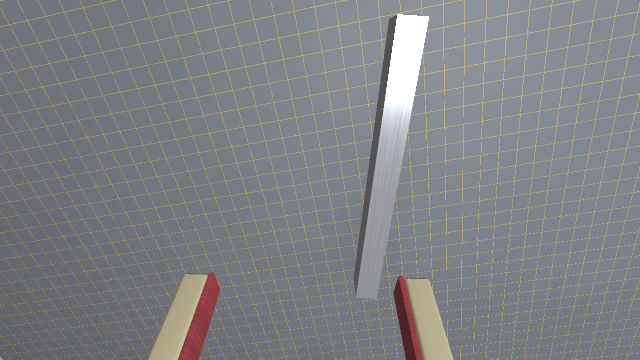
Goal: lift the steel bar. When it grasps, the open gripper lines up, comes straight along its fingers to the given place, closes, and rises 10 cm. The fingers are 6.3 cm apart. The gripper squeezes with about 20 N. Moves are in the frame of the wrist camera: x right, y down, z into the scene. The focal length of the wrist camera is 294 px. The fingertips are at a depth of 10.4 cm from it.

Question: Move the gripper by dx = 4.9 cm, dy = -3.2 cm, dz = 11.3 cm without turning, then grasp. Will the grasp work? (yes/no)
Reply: yes
